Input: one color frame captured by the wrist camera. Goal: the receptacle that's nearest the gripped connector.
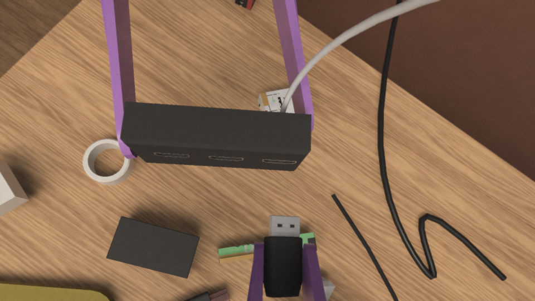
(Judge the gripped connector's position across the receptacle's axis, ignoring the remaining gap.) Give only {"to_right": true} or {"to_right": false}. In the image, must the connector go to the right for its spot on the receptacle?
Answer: {"to_right": false}
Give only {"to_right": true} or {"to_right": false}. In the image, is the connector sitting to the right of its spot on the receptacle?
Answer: {"to_right": true}
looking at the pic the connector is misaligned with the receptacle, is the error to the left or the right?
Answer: to the right
